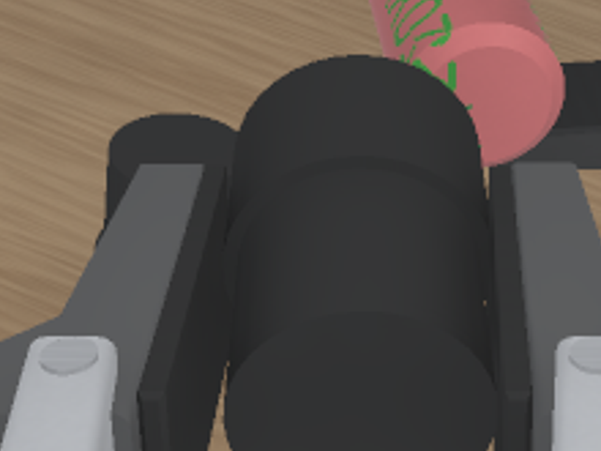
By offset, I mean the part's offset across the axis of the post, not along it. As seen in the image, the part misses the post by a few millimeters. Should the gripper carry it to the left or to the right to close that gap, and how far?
To the right, 16 mm

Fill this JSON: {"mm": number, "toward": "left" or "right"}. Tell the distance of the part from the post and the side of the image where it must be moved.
{"mm": 16, "toward": "right"}

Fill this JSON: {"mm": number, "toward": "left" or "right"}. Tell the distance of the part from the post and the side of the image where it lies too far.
{"mm": 16, "toward": "left"}

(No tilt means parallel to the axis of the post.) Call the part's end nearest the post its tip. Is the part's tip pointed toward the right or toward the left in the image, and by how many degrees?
Toward the right, 6°

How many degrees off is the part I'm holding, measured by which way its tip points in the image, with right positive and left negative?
6°
